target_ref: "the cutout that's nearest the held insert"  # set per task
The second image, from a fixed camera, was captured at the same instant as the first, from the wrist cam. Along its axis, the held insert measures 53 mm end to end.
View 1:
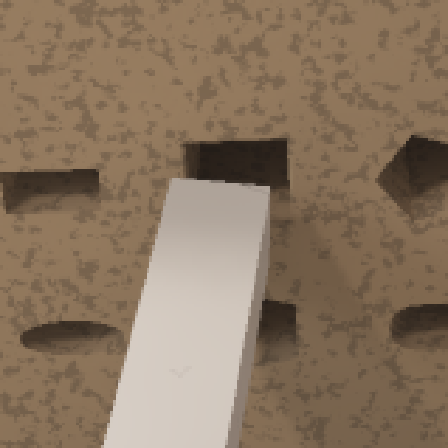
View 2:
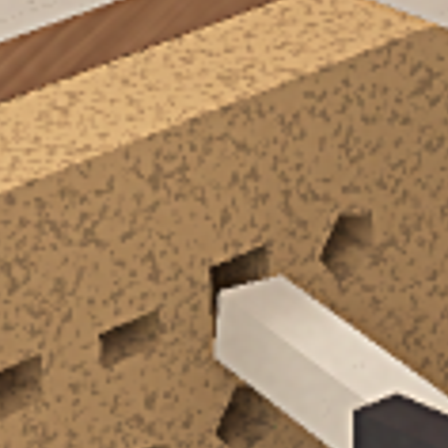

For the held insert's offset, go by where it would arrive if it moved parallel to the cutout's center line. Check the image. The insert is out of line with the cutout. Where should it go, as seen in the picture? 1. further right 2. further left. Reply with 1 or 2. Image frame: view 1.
1
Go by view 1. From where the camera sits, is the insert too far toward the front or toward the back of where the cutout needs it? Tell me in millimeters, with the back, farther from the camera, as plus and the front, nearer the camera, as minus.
+2.3 mm
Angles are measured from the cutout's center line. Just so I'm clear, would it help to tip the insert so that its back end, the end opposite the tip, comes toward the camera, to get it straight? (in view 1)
Yes
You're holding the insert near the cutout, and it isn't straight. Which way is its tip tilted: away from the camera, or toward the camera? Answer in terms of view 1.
toward
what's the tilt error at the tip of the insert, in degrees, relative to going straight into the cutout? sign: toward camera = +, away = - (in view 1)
+5.7°
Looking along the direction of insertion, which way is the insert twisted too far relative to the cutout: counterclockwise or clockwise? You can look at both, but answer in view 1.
clockwise
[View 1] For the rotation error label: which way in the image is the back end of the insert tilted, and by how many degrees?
Left, 5.7°
